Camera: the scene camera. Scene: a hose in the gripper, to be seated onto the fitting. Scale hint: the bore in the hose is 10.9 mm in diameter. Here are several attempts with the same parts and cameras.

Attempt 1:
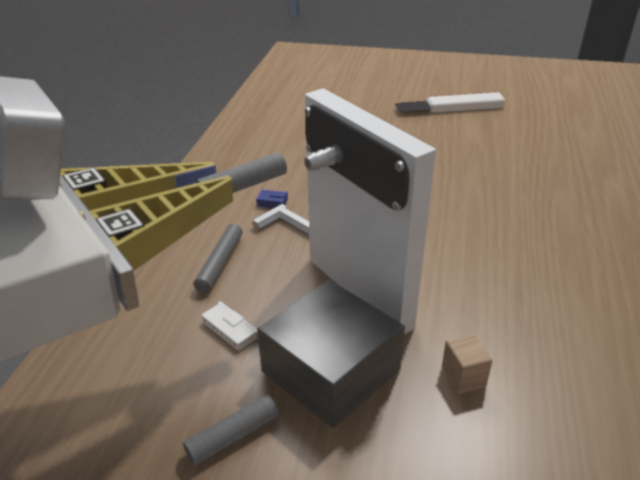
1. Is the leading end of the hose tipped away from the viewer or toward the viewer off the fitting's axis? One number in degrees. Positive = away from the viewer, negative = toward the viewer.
-2.5

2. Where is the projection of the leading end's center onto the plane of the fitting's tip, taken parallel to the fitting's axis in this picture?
[296, 157]

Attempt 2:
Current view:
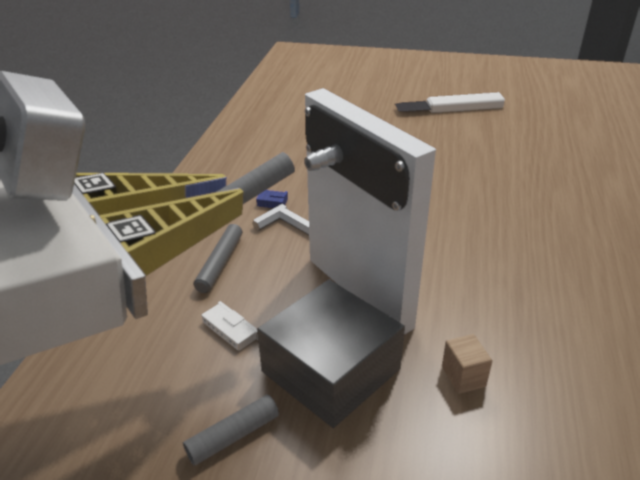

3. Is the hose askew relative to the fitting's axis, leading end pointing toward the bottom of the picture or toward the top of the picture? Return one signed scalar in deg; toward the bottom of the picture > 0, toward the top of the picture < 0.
-11.0

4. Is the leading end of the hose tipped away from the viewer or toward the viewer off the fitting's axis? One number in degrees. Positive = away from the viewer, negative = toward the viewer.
-7.3

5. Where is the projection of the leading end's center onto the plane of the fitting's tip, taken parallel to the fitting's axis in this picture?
[303, 157]

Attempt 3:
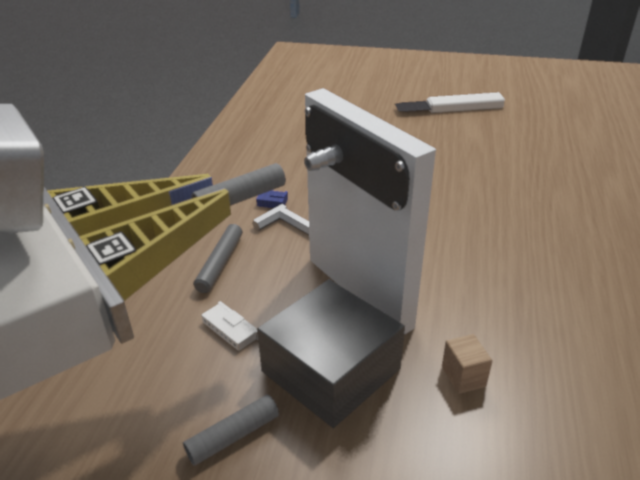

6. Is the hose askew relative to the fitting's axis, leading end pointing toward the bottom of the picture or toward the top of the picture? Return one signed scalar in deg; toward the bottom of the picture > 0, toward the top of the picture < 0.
0.0

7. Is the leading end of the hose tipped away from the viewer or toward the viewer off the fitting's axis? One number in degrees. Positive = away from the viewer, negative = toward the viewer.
0.0

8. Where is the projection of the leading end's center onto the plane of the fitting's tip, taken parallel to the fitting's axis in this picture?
[308, 164]

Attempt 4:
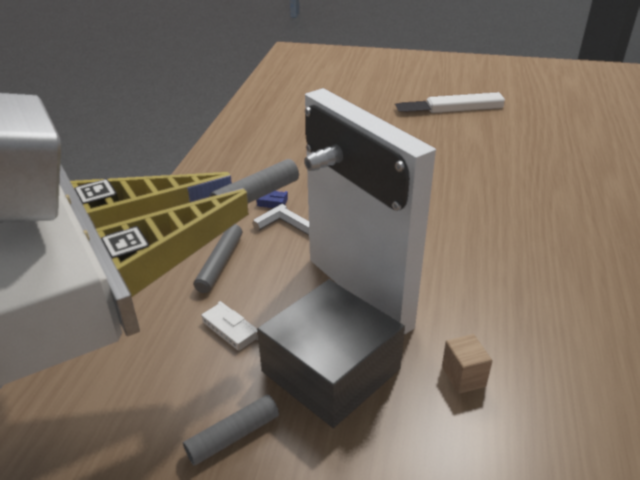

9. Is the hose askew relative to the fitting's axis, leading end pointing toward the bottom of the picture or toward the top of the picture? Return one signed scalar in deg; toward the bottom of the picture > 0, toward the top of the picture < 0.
-3.8

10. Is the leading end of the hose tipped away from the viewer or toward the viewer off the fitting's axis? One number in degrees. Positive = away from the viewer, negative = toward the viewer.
4.7

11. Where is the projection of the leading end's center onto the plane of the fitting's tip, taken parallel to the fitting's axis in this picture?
[307, 164]

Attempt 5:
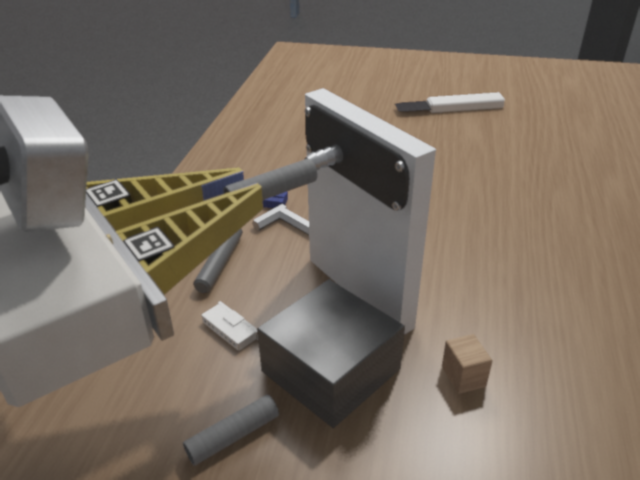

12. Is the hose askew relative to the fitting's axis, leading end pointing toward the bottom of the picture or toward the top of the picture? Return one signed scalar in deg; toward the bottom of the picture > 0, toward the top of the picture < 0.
1.0

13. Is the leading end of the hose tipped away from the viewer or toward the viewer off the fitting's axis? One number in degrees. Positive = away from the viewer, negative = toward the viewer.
-1.7

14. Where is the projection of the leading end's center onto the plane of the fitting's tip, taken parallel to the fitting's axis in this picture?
[319, 167]

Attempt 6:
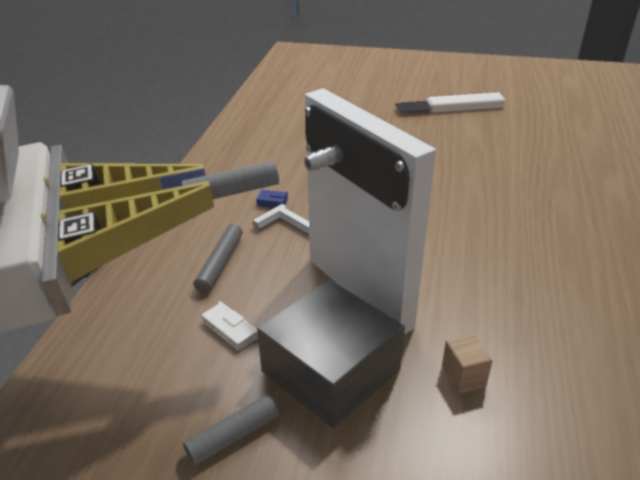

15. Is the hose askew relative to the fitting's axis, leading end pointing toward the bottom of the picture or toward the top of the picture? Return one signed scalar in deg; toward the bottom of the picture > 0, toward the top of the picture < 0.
7.0

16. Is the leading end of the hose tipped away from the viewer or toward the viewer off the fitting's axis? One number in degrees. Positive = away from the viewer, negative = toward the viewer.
-17.6

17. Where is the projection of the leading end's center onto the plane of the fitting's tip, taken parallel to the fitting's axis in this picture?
[308, 160]
